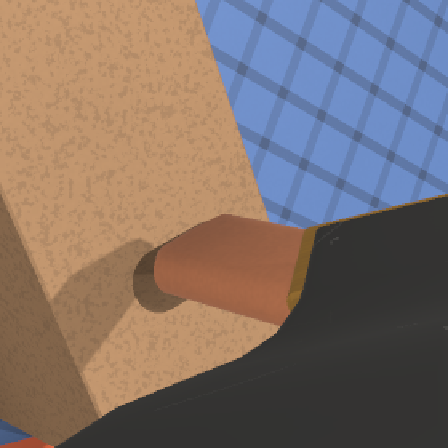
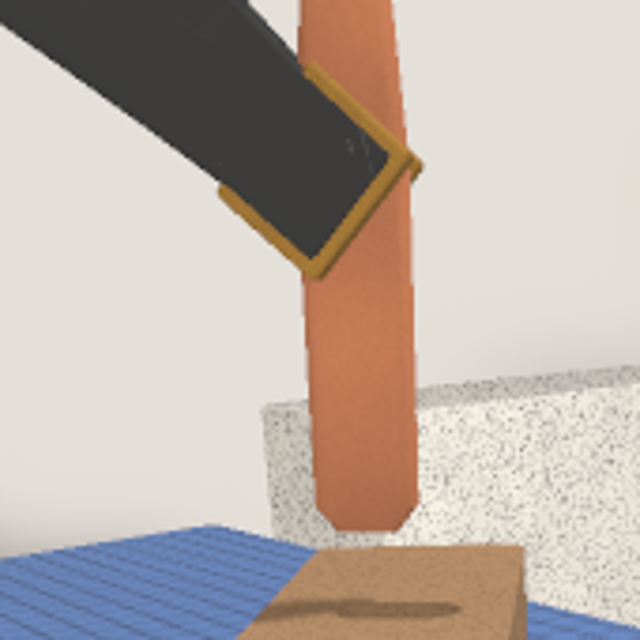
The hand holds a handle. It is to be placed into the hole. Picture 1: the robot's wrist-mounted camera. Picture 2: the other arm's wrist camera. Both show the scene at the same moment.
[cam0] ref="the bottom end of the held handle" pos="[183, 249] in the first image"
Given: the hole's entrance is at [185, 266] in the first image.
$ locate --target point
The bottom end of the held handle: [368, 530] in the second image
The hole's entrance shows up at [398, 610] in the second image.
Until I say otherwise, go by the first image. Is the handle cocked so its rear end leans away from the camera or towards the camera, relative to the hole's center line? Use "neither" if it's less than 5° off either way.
neither

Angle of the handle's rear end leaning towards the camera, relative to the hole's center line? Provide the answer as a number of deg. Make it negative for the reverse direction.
-2

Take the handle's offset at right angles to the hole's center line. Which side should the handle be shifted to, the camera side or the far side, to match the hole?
The far side, 8.3 mm.

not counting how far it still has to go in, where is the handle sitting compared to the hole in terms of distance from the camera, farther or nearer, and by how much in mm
nearer, 8.3 mm

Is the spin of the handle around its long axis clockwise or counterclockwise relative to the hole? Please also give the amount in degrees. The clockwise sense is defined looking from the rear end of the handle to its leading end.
Counterclockwise, 1°
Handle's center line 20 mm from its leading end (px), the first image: [272, 271]
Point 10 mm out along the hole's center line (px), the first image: [222, 275]
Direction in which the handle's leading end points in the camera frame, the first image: [-0.72, -0.15, 0.68]
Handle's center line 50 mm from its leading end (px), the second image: [352, 171]
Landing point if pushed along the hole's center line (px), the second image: [372, 600]
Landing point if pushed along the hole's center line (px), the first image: [143, 240]

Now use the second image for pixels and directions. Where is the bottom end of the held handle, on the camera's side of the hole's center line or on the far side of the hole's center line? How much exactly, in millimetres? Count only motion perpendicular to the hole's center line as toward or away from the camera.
Far side, 7.7 mm
